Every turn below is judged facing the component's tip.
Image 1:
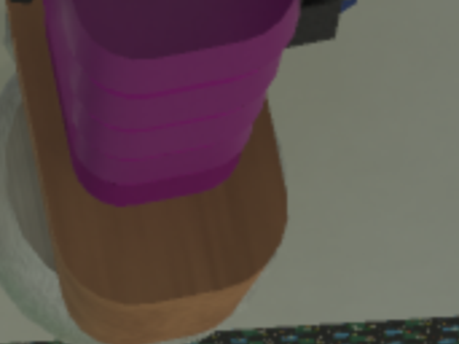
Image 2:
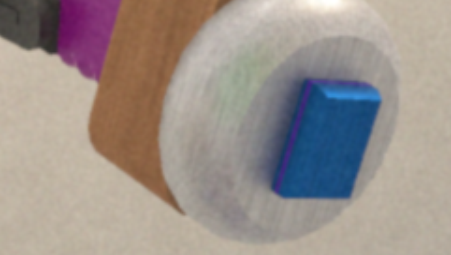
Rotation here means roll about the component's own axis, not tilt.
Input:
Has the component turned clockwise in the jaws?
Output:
yes

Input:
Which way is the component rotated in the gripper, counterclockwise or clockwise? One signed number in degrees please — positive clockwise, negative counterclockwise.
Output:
14

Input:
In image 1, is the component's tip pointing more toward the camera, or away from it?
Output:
away
